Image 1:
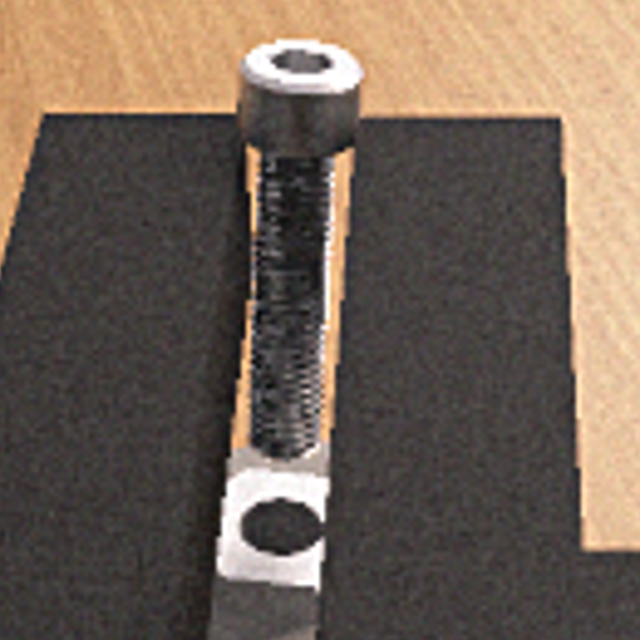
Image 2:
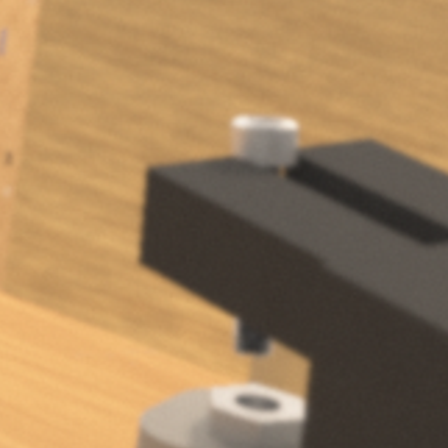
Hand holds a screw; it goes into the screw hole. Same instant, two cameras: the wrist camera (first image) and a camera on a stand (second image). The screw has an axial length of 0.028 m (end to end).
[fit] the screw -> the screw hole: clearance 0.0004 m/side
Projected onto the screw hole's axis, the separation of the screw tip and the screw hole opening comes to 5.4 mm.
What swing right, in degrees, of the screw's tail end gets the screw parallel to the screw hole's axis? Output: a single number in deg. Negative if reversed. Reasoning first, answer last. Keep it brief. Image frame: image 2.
Lower end at (252, 353)
20 mm back along its center line: (261, 184)
If it were straight, that would be at (278, 191)
The difference has a component of 17.3 px left
At about 8.62 px/mm, that's 17.3 / 8.62 = 2.0 mm
Its tail end leans asin(2.0 / 20) = 6° that way, so its lower end points right
So: 6
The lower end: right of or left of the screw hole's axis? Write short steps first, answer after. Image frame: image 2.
Lower end at (252, 353), screw hole at (257, 402)
Gap along the axis ≈ 5.4 mm
Pushed straight in, it lands at (245, 395)
Its miss has a component of 13.2 px left
Scale that way ≈ 8.48 px/mm
Offset = 13.2 / 8.48 = 1.6 mm
So: Left
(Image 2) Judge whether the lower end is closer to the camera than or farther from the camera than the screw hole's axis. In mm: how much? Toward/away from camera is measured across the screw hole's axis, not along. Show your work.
Image 2: lower end at (252, 353), screw hole at (257, 402)
Image 1: lower end at (283, 443), screw hole at (281, 526)
Let g be the gap along the axis, d the offset away from image 2's camera, and s the offset to the right in image 2
s ≈ -1.6 mm
In image 2 it looks 5.6 mm out along the axis: 0.94 g + 0.34 d = 5.6
In image 1 it looks 0.0 mm across the axis (right is positive): 0.67 d + 0.74 s = 0.0
Solving: g = 5.3 mm, d = 1.8 mm
So: Farther, 1.8 mm
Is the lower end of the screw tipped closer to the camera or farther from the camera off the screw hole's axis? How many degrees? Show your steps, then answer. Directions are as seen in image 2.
If it were straight, the screw would be seen about 71° from end-on
It's seen about 79° from end-on
Its tail end leans 79 - 71 = 8° farther from the camera, so its lower end points closer to the camera
So: Closer, 8°
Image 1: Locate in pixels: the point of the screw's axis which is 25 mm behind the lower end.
(299, 99)
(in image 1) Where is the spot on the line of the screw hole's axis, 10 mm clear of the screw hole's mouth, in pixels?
(284, 413)
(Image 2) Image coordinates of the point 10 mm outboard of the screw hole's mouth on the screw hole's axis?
(270, 322)
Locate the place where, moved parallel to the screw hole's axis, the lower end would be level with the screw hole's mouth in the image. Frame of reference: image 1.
(282, 503)
